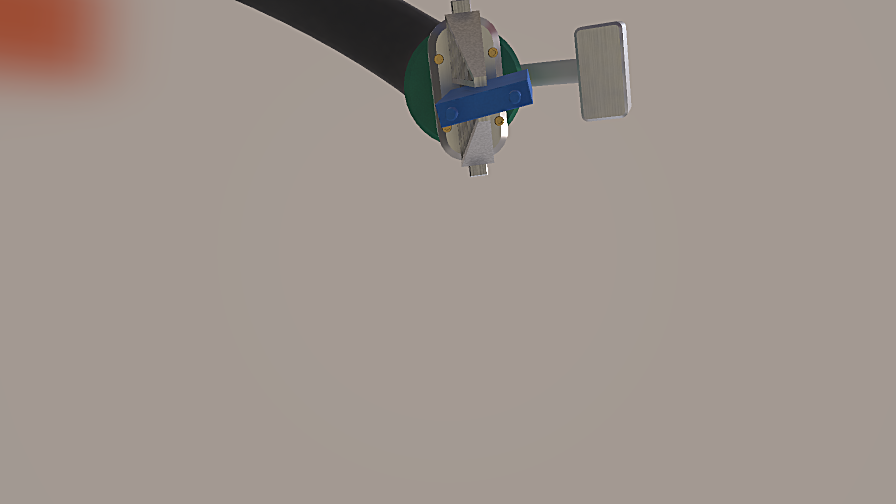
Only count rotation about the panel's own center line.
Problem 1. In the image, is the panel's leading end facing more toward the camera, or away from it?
Toward

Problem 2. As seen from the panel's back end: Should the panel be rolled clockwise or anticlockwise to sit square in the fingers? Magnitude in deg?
Anticlockwise, 8.7°

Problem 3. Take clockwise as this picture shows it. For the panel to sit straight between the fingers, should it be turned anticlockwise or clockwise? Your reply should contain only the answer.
Clockwise
